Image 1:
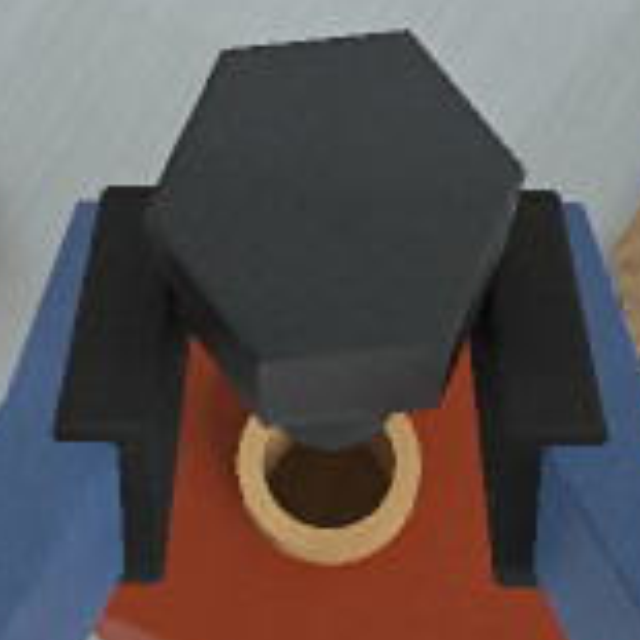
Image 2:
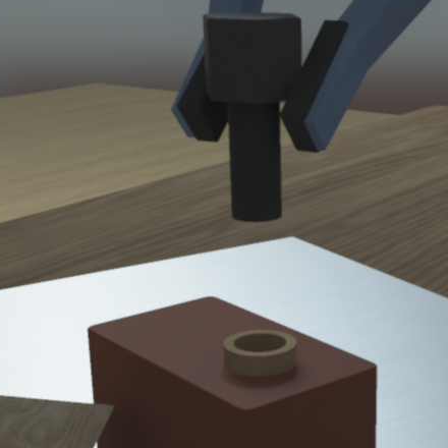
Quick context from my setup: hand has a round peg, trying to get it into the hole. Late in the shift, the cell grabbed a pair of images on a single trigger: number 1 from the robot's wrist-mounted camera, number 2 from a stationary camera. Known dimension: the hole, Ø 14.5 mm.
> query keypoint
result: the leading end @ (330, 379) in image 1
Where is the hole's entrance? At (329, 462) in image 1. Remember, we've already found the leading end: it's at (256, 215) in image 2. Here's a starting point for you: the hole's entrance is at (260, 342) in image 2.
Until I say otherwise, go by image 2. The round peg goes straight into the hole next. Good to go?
Yes. It's lined up and straight, so guide it straight in.
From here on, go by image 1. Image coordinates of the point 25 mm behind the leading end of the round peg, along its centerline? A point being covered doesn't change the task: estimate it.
(332, 299)
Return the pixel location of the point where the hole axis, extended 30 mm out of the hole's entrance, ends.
(330, 394)
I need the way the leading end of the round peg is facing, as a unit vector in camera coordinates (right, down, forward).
[-0.01, 0.33, 0.94]
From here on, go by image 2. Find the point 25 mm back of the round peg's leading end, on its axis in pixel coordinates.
(254, 120)
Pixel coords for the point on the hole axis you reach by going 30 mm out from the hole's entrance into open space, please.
(257, 236)
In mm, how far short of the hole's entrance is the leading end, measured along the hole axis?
36 mm
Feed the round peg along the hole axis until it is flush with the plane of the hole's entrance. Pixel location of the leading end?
(260, 342)
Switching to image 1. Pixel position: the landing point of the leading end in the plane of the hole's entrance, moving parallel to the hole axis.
(328, 462)
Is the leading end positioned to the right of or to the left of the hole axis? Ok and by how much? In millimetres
0 mm
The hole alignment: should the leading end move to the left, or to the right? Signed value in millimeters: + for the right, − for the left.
0
